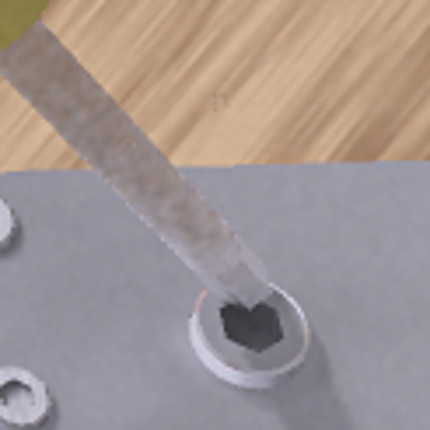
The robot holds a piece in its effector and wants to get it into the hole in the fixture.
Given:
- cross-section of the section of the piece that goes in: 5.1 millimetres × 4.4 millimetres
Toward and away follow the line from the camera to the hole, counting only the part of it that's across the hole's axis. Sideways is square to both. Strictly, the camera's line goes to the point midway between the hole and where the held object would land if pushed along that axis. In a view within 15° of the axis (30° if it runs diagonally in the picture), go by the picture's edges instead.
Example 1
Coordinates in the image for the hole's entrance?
(251, 324)
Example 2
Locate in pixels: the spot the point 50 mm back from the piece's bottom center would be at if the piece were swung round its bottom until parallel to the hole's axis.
(317, 52)
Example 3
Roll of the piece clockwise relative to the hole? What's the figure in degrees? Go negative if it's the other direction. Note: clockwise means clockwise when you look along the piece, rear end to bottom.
1
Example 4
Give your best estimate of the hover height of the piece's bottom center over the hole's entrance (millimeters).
0.9 mm
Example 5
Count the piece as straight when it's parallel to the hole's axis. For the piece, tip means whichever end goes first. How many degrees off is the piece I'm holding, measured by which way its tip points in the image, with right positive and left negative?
19°
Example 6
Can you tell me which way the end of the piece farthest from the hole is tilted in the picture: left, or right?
Left
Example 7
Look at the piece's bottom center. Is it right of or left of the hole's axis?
left
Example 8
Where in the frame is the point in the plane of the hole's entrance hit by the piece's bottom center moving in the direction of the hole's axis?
(242, 286)
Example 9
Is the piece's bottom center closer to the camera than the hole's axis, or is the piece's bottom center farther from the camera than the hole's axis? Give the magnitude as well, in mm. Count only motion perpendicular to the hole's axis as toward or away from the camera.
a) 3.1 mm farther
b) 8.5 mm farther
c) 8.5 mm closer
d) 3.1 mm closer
a
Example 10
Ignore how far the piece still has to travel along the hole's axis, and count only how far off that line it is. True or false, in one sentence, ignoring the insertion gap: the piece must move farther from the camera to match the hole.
False, it must not move farther from the camera.
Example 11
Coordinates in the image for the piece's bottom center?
(243, 283)
